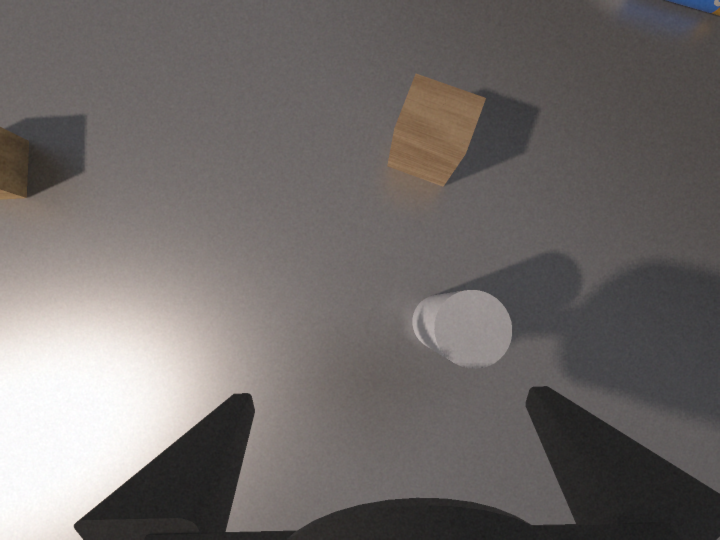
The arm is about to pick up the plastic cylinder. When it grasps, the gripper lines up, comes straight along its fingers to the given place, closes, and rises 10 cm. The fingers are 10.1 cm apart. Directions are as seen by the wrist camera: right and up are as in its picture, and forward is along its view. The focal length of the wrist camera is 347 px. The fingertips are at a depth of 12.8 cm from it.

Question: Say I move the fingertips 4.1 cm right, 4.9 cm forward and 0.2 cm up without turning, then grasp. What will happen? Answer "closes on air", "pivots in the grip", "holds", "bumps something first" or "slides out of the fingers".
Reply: slides out of the fingers

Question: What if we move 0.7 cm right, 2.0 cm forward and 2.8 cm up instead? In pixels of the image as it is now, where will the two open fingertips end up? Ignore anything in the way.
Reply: (283, 317) and (520, 311)

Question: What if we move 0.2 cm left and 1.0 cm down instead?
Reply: (248, 429) and (523, 422)
